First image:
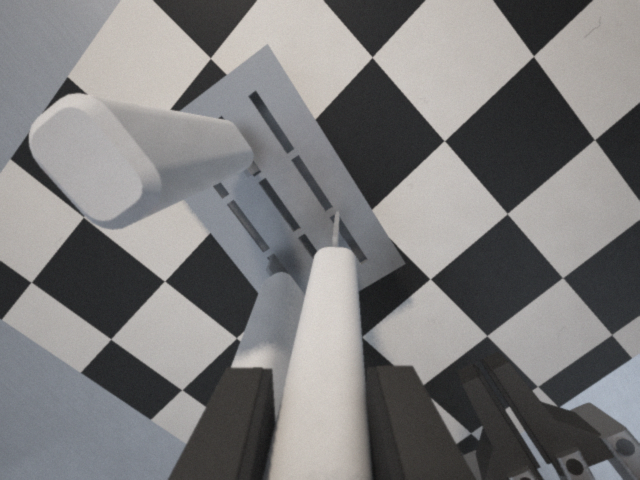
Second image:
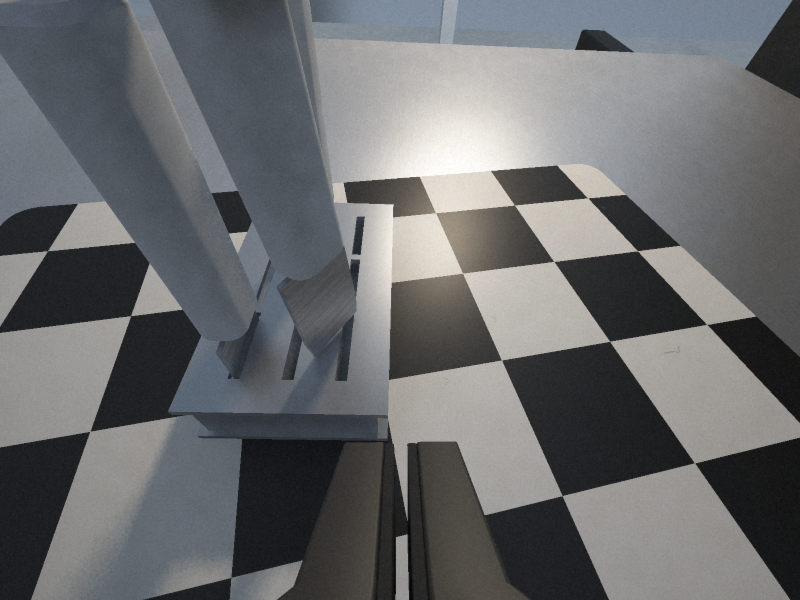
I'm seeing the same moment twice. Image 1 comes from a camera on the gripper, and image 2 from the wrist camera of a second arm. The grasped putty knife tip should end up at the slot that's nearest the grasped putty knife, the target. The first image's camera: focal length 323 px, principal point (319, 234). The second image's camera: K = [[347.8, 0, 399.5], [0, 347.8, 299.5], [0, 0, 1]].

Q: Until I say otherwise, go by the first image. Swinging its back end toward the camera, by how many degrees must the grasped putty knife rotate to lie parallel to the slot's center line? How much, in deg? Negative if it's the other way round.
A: 1.3

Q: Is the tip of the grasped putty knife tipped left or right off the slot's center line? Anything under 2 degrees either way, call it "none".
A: Right

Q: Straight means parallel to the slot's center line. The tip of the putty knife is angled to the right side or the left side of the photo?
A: It is angled to the right side.

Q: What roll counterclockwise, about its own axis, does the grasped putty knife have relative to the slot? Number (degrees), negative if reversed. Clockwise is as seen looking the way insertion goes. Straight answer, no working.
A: -32.9

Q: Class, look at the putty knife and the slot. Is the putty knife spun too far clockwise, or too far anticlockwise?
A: clockwise

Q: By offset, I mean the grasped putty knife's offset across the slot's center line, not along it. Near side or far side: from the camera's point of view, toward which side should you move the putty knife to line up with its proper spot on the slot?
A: Far side

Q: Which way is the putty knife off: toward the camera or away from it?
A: Toward the camera, 3 mm.
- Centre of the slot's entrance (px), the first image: (349, 239)
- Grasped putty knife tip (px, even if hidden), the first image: (337, 236)
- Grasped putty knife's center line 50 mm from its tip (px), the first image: (333, 289)
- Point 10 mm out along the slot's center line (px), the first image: (351, 246)
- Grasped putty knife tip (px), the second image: (336, 332)
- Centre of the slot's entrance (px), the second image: (345, 345)
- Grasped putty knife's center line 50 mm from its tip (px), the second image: (298, 221)
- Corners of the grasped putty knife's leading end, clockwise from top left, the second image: (354, 310), (356, 311), (315, 356), (313, 355)
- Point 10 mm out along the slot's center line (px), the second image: (342, 329)
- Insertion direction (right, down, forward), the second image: [-0.04, 0.64, 0.77]
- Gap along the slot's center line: 1 mm
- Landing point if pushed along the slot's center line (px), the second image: (336, 334)
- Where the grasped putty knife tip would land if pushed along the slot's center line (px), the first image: (337, 235)
